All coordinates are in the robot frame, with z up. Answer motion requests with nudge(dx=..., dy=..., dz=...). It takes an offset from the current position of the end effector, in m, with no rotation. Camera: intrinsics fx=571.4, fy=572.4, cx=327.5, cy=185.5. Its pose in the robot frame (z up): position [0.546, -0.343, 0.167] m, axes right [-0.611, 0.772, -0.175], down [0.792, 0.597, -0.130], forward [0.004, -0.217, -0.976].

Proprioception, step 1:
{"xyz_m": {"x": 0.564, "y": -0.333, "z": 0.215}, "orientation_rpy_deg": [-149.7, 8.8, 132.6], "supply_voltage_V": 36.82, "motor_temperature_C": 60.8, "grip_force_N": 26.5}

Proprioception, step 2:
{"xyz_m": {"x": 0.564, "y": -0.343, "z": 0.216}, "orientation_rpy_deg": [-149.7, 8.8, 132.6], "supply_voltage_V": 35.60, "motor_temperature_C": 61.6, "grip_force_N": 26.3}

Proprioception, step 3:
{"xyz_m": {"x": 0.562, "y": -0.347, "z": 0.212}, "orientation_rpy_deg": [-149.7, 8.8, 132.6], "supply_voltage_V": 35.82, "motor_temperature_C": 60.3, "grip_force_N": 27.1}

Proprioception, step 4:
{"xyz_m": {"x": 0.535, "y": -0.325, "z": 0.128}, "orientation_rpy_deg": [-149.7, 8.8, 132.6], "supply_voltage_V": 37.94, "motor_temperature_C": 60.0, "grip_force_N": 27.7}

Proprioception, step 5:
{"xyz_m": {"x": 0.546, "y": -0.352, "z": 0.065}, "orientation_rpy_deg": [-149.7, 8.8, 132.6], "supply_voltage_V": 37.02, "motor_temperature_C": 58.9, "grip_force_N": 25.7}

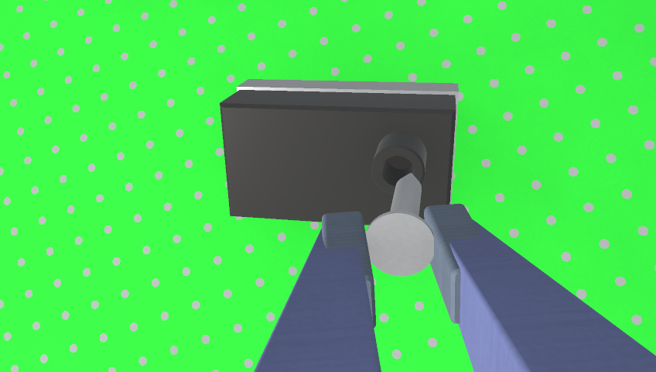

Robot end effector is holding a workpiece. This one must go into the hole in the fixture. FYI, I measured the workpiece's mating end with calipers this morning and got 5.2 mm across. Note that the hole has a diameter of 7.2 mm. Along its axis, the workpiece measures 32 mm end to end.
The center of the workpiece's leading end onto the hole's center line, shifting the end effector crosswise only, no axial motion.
nudge(dx=0.002, dy=-0.002, dz=0.000)

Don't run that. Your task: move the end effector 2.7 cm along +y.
nudge(dx=0.000, dy=0.027, dz=0.000)
